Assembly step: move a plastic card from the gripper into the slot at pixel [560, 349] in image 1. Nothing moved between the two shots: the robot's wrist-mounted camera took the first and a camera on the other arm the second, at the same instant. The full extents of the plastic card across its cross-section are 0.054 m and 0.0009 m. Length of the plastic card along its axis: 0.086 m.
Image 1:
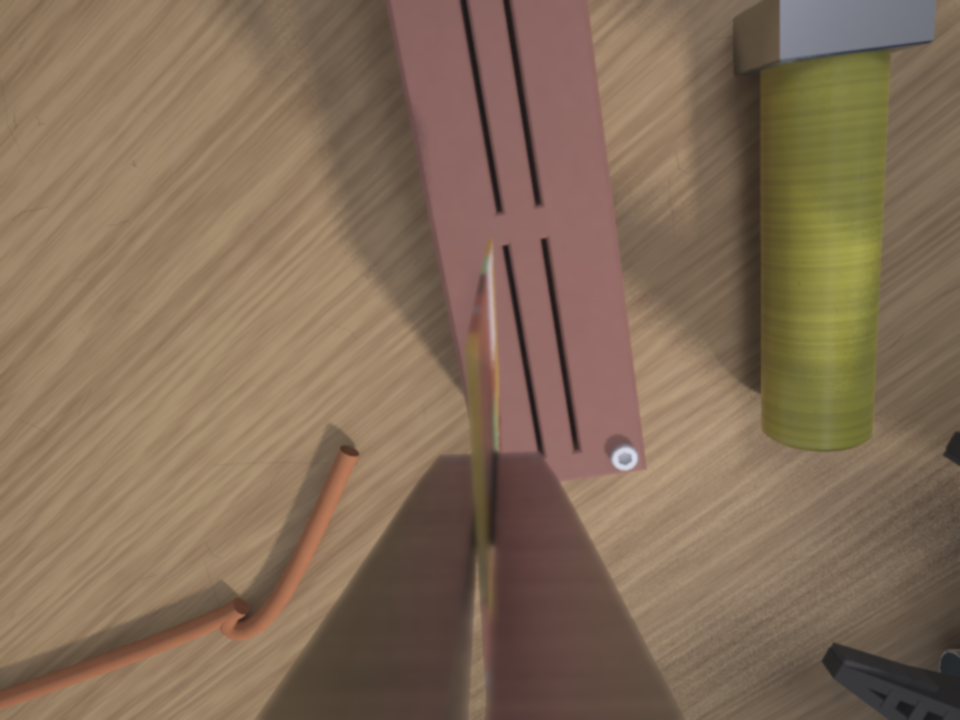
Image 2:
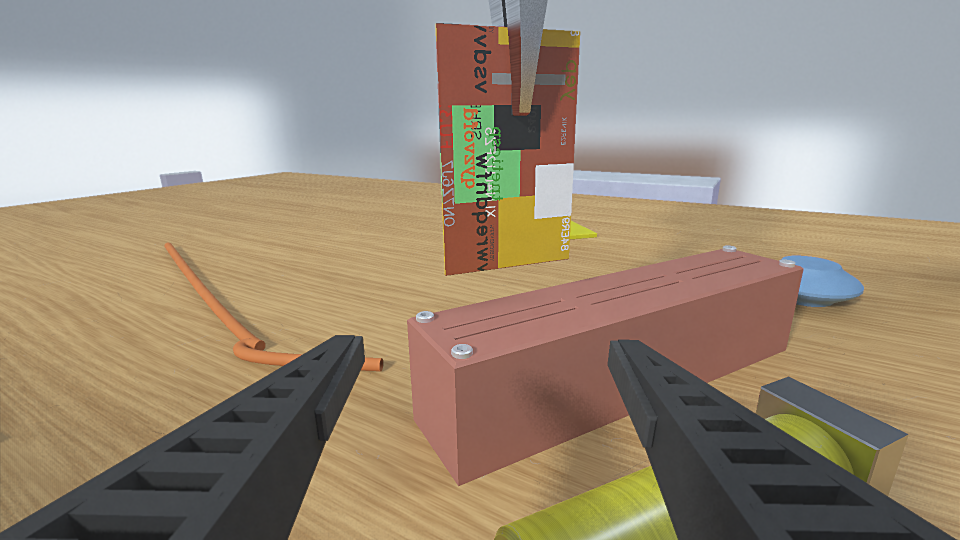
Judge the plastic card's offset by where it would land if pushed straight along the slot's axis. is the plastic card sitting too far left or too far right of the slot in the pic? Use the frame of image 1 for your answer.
too far left
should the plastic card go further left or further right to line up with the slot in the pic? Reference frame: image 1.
further right
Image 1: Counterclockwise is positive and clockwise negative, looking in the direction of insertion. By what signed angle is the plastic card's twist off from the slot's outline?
-7°
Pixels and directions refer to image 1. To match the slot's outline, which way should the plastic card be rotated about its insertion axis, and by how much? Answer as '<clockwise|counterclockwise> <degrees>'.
counterclockwise 7
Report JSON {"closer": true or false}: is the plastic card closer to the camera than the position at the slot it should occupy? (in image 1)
{"closer": true}
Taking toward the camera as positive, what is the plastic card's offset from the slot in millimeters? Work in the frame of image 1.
4 mm
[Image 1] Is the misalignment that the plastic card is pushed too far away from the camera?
No
